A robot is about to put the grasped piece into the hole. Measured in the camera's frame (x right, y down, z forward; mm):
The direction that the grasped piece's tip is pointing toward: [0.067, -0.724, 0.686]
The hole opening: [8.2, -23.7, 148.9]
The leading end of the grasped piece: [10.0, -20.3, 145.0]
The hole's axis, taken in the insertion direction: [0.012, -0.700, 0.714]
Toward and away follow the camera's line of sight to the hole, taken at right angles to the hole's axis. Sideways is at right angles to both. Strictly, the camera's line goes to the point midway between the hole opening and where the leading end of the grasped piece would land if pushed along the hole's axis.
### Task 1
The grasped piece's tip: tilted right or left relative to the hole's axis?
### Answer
Right

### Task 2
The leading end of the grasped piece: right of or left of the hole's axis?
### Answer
Right

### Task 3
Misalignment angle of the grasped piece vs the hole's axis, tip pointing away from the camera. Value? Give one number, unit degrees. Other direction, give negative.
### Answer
-2
